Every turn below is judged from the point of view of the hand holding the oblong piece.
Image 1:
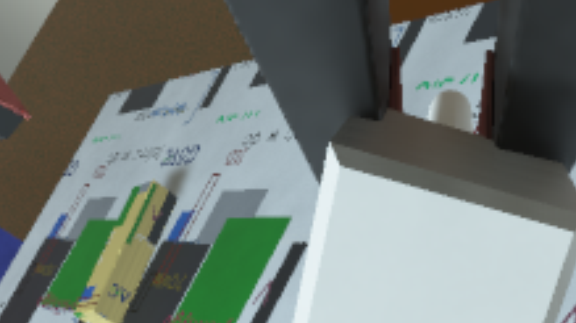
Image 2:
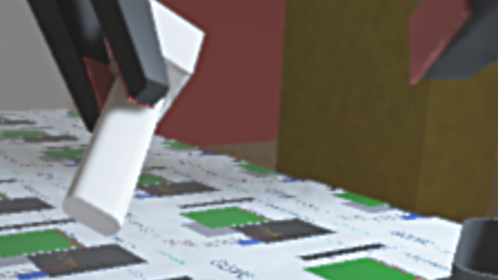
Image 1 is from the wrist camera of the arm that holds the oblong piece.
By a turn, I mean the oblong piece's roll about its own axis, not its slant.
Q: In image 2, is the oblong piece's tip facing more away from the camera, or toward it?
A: Toward
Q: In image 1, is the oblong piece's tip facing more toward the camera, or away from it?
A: Away
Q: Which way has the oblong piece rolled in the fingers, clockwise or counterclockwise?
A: Clockwise
